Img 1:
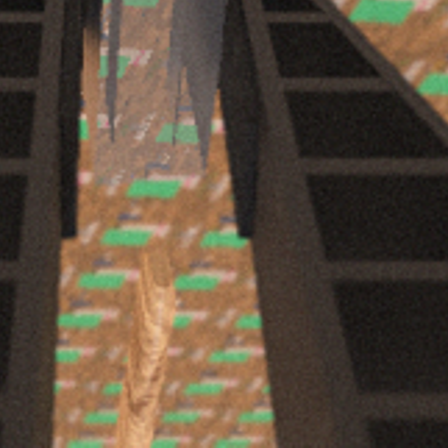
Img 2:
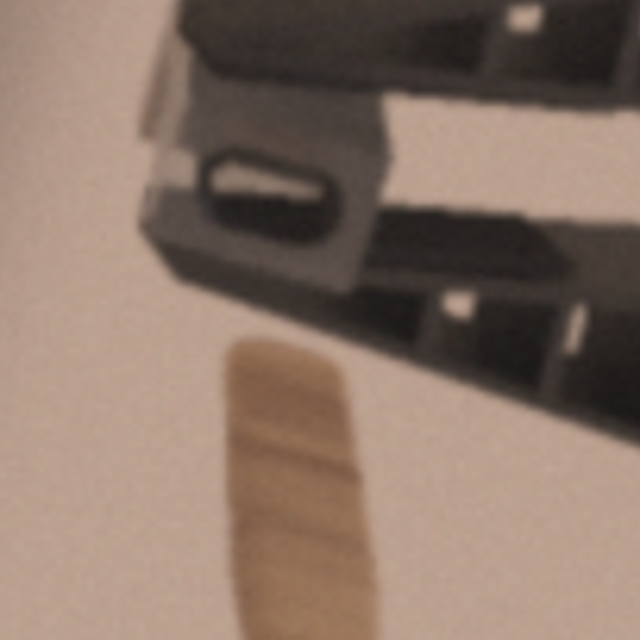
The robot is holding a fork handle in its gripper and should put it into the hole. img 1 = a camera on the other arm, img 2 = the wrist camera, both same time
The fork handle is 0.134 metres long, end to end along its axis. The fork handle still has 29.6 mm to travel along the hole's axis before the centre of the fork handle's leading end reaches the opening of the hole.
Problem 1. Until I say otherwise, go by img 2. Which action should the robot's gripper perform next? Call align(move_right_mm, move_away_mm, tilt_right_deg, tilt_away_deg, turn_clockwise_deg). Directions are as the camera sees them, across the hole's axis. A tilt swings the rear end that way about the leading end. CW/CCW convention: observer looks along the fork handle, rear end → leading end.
align(-0.7, -4.5, -1, 2, 0)
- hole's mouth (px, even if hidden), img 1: [139, 116]
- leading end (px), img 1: [160, 267]
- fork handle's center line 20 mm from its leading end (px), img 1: [147, 347]
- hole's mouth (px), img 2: [269, 198]
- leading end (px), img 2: [284, 357]
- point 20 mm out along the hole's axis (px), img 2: [271, 267]
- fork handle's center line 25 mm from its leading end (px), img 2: [293, 462]
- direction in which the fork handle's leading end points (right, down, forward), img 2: [-0.02, -0.31, 0.95]
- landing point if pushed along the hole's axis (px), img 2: [279, 246]
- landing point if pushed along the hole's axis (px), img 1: [175, 128]
